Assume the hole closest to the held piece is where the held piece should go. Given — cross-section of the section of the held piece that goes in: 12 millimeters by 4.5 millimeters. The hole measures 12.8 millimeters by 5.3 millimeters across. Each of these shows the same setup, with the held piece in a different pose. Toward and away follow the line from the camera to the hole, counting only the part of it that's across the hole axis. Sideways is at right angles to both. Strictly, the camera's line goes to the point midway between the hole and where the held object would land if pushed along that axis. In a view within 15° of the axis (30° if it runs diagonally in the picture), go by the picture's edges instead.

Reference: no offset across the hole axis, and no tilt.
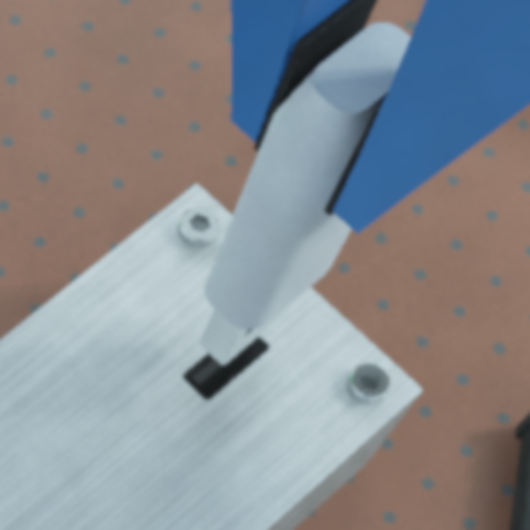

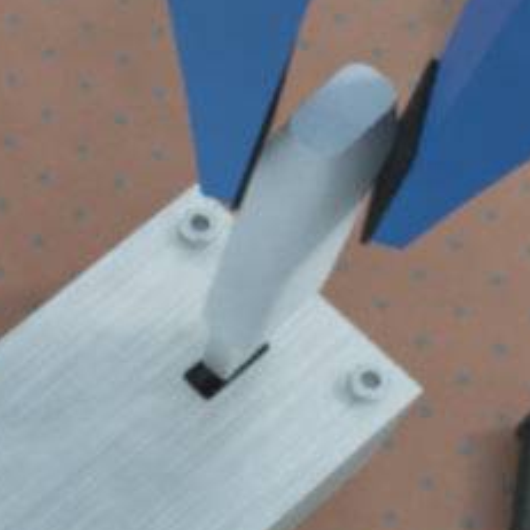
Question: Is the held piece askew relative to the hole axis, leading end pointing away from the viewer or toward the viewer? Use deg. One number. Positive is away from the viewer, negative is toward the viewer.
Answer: 3
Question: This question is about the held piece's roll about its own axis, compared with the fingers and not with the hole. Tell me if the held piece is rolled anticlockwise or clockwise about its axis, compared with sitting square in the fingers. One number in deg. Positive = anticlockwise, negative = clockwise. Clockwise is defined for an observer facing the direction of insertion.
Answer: -28
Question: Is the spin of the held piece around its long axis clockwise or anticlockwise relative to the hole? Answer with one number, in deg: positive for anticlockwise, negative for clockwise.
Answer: 2
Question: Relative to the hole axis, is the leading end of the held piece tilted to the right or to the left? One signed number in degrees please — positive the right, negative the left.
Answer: 1
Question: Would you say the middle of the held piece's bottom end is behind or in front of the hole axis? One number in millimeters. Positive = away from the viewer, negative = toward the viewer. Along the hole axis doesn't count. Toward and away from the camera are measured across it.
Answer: 2.3
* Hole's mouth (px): (226, 361)
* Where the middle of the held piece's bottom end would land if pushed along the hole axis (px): (238, 350)

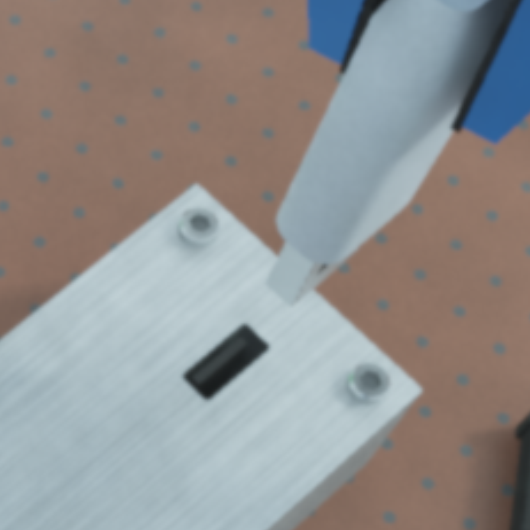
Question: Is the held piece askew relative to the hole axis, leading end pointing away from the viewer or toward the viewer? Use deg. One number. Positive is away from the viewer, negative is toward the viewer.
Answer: 0
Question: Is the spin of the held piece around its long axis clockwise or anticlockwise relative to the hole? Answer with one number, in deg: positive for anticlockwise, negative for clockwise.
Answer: 1
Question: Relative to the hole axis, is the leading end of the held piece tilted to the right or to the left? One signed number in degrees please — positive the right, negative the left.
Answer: -1
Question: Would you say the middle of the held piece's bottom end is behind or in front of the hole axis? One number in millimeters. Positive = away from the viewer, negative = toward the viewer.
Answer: 2.2
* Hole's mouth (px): (226, 361)
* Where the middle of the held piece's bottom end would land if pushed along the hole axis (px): (260, 362)

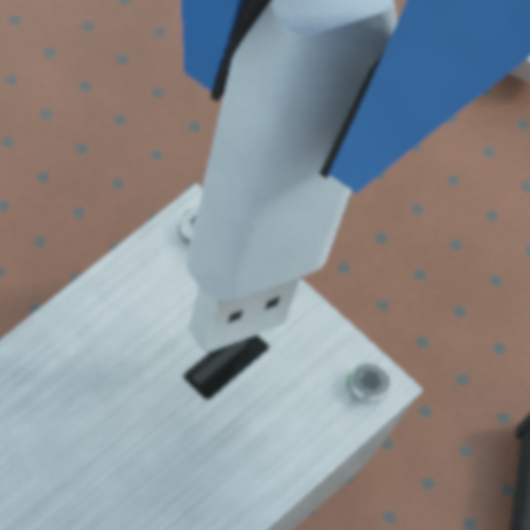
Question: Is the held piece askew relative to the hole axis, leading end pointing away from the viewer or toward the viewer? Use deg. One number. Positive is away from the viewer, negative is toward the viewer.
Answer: -7
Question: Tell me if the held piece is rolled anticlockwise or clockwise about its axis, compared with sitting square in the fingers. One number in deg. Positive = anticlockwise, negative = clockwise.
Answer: -27
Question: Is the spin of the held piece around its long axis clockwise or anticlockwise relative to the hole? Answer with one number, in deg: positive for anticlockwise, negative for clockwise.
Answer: -19
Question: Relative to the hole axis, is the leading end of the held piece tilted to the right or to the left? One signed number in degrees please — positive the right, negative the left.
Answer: 6
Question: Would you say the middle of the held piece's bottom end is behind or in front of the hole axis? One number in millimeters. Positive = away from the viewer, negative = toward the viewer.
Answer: -1.8
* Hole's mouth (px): (226, 361)
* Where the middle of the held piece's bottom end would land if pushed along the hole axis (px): (216, 369)

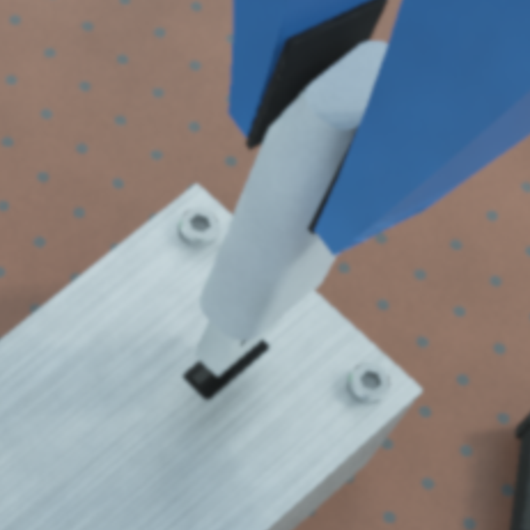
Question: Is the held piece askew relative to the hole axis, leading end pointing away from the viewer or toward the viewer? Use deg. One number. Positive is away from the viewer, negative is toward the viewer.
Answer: 0
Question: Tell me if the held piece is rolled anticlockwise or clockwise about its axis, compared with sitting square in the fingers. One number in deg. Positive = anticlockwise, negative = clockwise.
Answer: 13
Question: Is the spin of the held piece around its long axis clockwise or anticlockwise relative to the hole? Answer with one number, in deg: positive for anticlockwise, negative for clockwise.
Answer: 0
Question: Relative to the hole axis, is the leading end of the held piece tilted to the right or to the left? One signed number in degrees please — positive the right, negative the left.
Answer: 0
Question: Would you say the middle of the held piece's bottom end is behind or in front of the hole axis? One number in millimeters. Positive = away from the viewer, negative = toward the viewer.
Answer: -0.1
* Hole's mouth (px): (226, 361)
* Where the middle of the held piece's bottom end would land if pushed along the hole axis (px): (225, 362)
